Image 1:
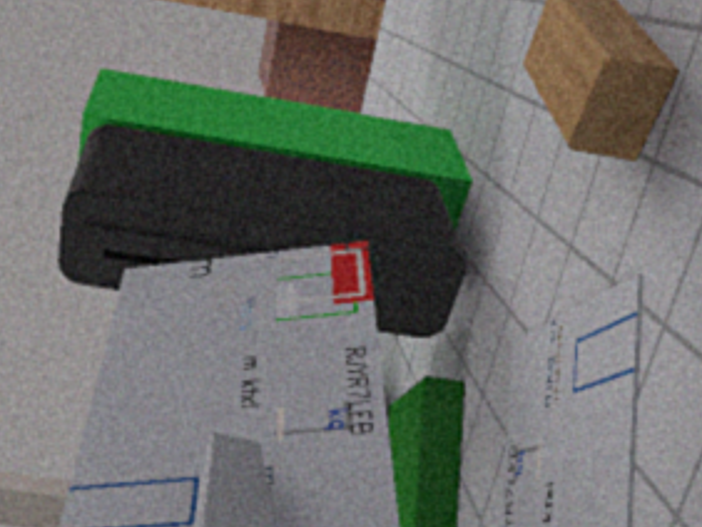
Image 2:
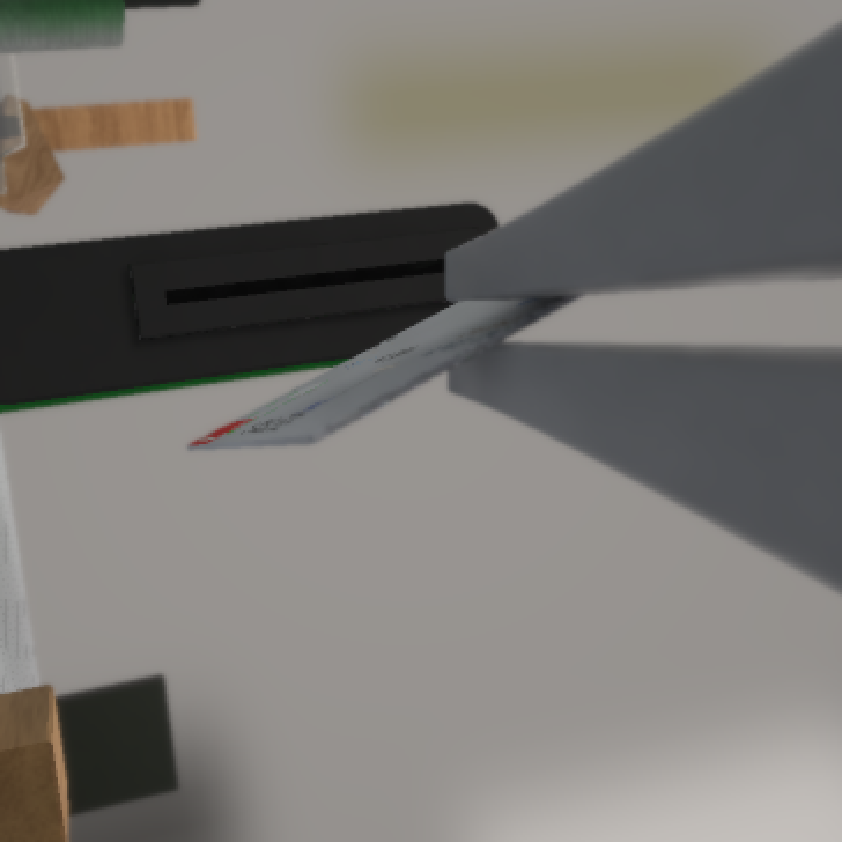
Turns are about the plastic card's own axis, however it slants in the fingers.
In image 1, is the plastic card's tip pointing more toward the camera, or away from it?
Away
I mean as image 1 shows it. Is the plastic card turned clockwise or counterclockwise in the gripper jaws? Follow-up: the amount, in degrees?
25° counterclockwise
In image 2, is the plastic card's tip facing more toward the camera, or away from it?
Away
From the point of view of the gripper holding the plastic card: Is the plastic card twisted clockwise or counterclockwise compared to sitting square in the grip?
Counterclockwise
